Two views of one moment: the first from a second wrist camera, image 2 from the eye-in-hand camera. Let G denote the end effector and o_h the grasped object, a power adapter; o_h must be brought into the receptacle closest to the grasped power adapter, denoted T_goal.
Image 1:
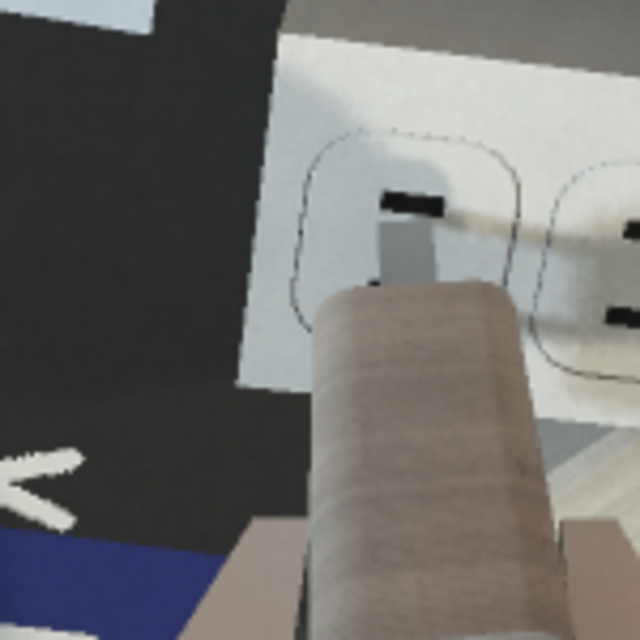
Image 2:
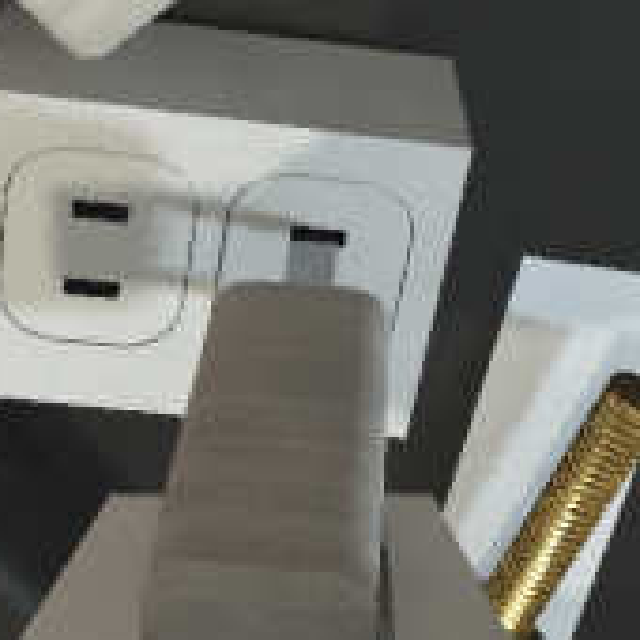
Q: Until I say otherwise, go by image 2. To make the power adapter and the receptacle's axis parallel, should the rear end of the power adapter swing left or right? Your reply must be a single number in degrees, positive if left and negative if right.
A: -6

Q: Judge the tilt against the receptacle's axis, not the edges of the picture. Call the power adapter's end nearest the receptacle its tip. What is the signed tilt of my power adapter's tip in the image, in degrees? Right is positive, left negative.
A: 6°

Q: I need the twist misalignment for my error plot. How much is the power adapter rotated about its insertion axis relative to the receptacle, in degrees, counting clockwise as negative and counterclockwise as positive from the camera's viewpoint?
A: 7°

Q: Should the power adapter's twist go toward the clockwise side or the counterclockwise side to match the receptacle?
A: clockwise

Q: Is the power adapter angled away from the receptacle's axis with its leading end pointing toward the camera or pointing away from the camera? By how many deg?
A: 3° away
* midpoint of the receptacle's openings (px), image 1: (405, 248)
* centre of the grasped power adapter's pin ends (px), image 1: (403, 267)
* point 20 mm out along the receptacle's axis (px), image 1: (397, 369)
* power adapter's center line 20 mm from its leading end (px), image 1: (413, 399)
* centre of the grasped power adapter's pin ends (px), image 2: (312, 285)
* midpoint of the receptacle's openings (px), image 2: (311, 274)
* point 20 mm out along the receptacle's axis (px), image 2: (312, 385)
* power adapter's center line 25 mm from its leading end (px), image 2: (293, 423)
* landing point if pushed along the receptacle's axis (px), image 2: (312, 271)
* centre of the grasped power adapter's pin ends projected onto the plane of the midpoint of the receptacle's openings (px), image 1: (404, 252)
